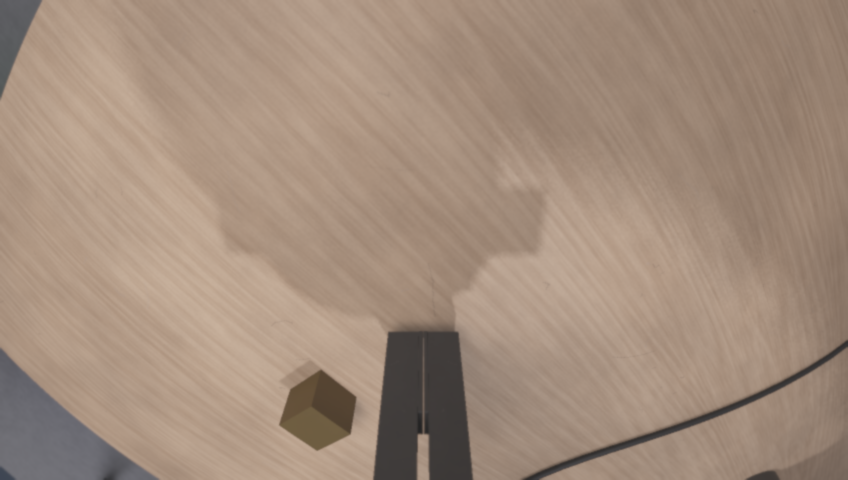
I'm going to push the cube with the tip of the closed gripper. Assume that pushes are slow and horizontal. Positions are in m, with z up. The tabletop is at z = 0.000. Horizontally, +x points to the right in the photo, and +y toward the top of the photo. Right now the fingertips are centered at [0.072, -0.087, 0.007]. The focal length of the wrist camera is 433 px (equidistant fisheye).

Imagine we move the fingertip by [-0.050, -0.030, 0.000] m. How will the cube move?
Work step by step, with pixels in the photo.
The push goes from [423, 342] to [307, 391].
In the photo, it goes mostly left.
The center of mass is at [318, 411]. Projected to the push's height, it's at [320, 405].
The push's line passes above the center of mass.
Pushing left, above the center of mass, turns it counterclockwise.
Answer: It slides, and turns counterclockwise by about 50° (seen from above).

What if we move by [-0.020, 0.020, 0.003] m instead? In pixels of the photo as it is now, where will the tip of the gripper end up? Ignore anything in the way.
[365, 305]
